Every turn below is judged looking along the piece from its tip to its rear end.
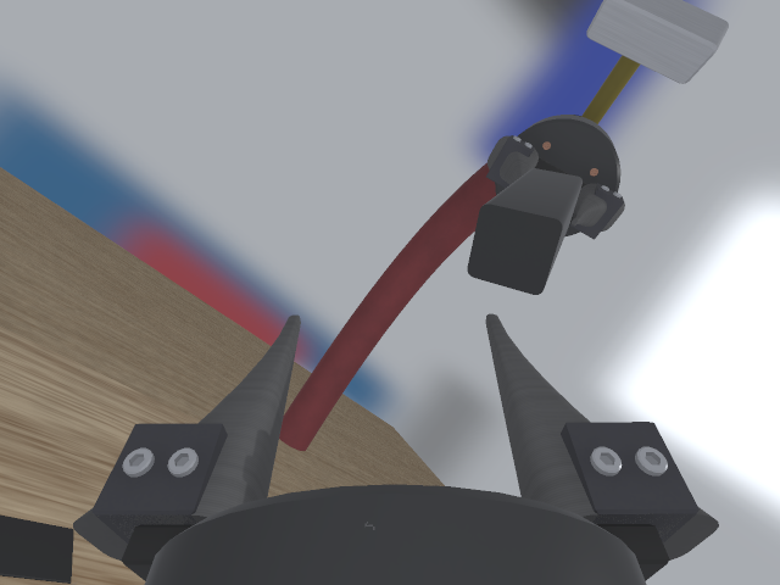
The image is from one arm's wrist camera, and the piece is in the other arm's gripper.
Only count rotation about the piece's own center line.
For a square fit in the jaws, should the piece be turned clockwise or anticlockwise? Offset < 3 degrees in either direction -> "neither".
Clockwise
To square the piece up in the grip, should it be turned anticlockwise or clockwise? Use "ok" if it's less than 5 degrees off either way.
Clockwise
